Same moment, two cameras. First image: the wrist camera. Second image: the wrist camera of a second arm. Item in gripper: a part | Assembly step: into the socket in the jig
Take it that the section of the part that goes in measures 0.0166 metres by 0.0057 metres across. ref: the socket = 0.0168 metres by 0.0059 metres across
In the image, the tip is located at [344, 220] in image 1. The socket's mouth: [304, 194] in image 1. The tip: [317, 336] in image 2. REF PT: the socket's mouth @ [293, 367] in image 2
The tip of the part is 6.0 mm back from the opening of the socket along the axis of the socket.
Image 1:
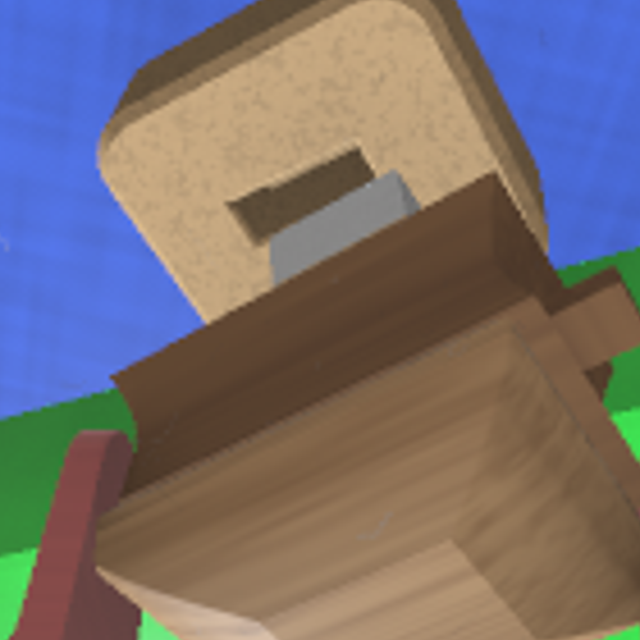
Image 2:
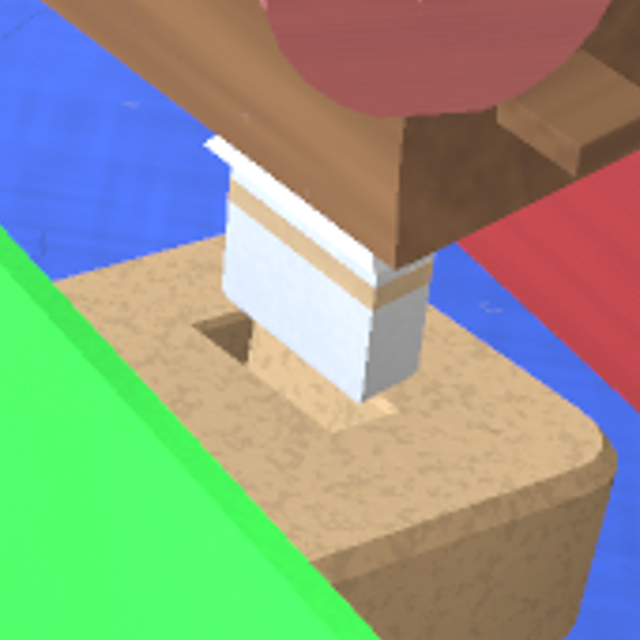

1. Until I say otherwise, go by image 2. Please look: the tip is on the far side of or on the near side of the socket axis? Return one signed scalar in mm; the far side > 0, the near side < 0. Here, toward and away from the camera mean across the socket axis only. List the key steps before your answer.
Image 2: tip at [317, 336], socket at [293, 367]
Image 1: tip at [344, 220], socket at [304, 194]
Let g be the gap along the axis, d the offset away from image 2's camera, and s the offset to the right in image 2
s ≈ 1.4 mm
In image 2 it looks 2.6 mm out along the axis: 0.86 g + 0.51 d = 2.6
In image 1 it looks 5.0 mm across the axis (right is positive): -1.0 d + 0.08 s = 5.0
Solving: g = 5.9 mm, d = -4.9 mm
=> -4.9

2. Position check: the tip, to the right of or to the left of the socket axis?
right

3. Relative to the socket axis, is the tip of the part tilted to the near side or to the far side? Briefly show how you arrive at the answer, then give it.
If it were straight, the part would be seen about 60° from end-on
It's seen about 50° from end-on
Its tail end leans 60 - 50 = 10° to the near side, so its tip points to the far side
=> far side

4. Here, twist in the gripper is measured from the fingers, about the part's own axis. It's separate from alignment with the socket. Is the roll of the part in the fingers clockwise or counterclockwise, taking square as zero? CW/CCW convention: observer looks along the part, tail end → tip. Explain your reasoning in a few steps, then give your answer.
Across its tip, its midline runs from [291, 349] to [344, 323]
Square in the fingers, that would run from [283, 339] to [352, 333]
So it's rolled about 29° counterclockwise
=> counterclockwise

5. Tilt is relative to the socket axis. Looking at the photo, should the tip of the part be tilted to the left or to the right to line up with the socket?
To the left.

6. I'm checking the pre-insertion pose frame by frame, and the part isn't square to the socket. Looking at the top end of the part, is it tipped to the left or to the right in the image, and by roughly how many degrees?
To the left, about 4°

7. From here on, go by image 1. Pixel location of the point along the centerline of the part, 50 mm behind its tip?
[391, 562]

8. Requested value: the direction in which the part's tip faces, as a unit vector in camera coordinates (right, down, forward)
[-0.06, -0.68, 0.73]

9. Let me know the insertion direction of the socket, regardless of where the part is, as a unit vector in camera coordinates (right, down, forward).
[0.08, -0.60, 0.79]

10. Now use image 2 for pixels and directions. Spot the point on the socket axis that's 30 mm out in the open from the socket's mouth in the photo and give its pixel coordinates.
[357, 20]

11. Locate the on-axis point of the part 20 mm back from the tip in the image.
[340, 123]

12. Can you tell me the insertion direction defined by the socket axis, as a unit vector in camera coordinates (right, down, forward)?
[-0.08, 0.78, 0.62]

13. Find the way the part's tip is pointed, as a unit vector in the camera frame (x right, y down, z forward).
[0.02, 0.68, 0.73]

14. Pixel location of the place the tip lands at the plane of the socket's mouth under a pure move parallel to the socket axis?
[305, 401]

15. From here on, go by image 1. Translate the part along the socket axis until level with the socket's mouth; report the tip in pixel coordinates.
[347, 195]
